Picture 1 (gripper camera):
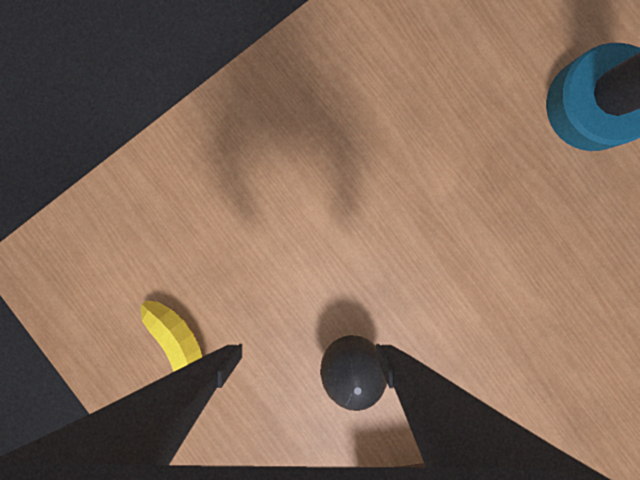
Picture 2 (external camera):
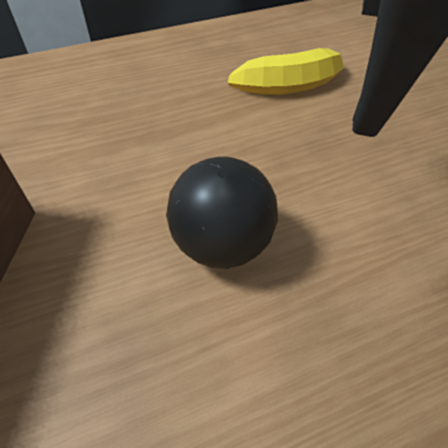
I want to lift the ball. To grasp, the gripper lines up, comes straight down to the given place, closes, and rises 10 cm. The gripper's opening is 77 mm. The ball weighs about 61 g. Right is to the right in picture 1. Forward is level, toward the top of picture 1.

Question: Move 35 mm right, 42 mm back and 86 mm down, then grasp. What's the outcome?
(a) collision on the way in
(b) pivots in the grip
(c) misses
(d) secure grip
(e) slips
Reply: d

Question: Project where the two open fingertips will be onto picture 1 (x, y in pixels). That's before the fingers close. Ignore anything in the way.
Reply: (311, 354) and (395, 354)
